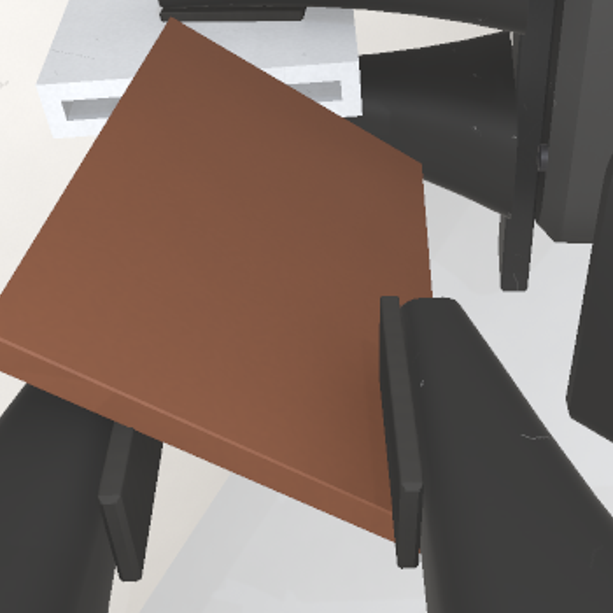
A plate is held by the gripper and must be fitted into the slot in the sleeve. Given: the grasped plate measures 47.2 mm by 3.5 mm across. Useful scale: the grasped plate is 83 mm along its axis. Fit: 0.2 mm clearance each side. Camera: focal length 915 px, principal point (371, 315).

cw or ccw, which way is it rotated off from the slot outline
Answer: cw

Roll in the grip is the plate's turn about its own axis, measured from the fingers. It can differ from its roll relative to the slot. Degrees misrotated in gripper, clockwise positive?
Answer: +32°

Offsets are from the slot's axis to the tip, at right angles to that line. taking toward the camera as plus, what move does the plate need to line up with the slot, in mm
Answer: -5.2 mm

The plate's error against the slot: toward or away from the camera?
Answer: Toward

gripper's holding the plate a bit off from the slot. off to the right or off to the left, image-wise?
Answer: to the right

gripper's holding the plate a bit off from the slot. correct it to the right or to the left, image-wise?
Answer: to the left

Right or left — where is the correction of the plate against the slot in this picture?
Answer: Left

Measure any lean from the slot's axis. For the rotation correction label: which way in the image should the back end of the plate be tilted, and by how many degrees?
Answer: Right, 5°

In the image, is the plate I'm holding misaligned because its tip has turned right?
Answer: Yes

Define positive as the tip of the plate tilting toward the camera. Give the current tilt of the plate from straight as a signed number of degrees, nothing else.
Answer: -8

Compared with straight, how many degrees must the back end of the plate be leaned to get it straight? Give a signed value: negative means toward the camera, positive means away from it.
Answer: +8°

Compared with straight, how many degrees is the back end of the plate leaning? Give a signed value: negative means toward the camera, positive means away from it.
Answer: -8°
